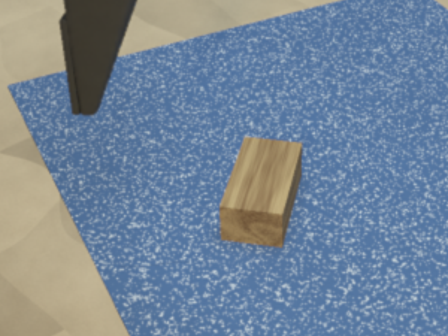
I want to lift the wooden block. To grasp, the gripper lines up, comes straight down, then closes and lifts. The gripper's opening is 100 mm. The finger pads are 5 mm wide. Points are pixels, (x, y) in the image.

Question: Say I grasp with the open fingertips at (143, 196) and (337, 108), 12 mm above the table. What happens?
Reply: It slips out as the fingers close.
